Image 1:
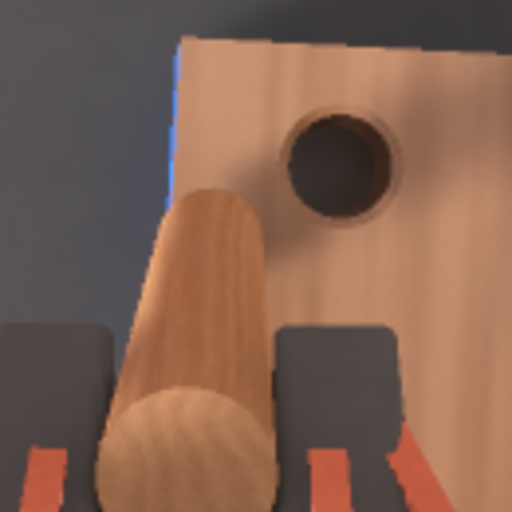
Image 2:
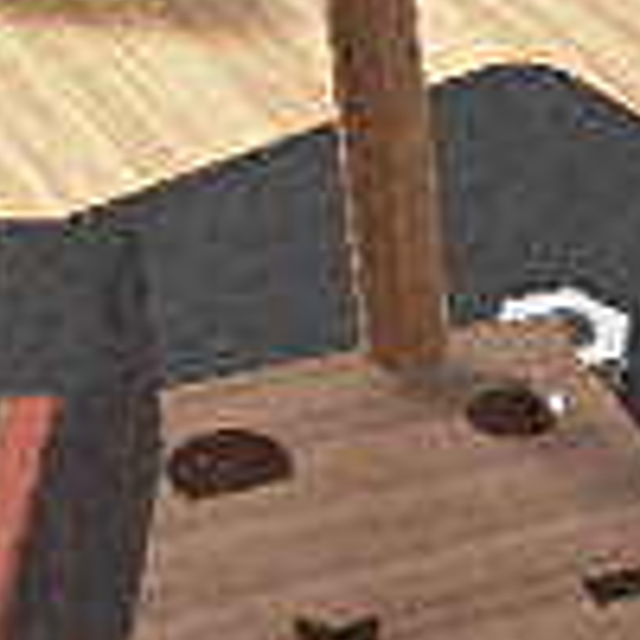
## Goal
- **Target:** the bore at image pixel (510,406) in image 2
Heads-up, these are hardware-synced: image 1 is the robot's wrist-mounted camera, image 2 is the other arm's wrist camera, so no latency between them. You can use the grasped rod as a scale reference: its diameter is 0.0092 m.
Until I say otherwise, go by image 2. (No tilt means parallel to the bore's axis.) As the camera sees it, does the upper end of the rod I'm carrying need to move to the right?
Yes
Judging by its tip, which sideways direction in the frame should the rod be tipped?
Left
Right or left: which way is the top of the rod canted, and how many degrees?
Left, 7 degrees
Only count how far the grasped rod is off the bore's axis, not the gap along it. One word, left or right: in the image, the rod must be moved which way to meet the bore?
right
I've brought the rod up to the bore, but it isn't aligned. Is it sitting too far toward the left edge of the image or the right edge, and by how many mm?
The left edge, 11.3 mm
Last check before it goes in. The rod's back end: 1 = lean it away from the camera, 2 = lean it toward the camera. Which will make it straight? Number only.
1
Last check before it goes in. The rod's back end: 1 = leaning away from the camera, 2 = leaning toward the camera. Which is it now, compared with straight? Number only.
2
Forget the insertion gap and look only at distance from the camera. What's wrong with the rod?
Too far from the camera.
